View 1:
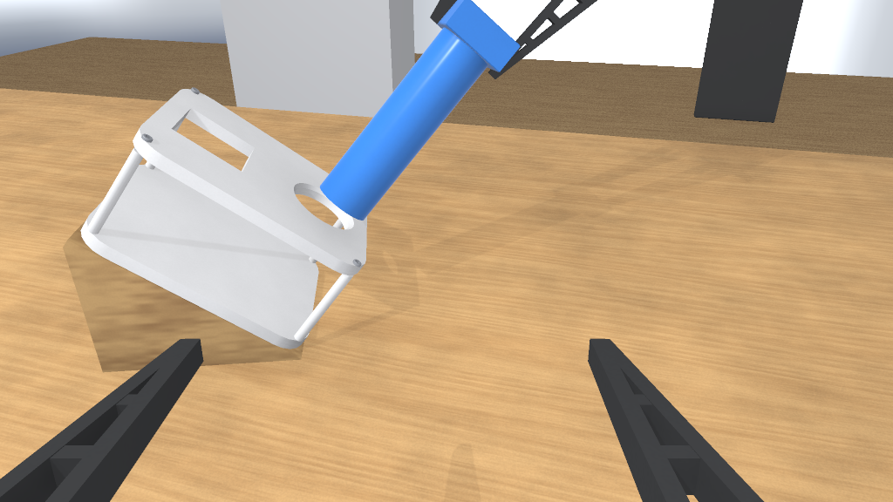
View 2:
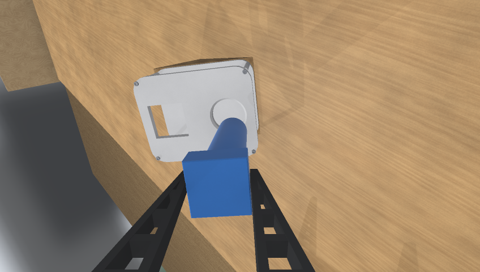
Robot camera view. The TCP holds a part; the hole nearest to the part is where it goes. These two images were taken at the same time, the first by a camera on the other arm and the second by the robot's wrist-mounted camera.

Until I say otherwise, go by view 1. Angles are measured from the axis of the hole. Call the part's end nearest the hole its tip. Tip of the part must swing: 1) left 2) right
2
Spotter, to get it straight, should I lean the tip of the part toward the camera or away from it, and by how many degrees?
Away from the camera, 8°
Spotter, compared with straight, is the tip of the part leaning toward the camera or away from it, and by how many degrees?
Toward the camera, 8°
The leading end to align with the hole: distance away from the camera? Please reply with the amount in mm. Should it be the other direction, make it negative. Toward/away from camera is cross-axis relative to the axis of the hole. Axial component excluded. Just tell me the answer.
11.2
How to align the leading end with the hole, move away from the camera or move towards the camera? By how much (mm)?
11.2 mm away
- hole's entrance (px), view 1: x=324, y=206
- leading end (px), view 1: x=342, y=202
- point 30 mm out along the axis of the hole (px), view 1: x=356, y=161
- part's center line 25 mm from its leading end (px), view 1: x=372, y=164
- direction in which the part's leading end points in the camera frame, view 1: [-0.64, 0.75, 0.18]
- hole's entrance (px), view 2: x=228, y=116
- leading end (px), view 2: x=232, y=131
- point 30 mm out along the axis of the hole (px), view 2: x=224, y=127
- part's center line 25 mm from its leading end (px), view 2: x=230, y=139
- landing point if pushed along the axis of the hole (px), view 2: x=233, y=127
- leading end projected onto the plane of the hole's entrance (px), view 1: x=329, y=219
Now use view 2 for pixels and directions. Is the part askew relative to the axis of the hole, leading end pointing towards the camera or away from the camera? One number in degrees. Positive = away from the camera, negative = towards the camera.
8
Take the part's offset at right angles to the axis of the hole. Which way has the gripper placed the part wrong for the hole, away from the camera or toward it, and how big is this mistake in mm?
Away from the camera, 9.4 mm.
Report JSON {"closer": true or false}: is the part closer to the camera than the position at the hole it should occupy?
{"closer": false}
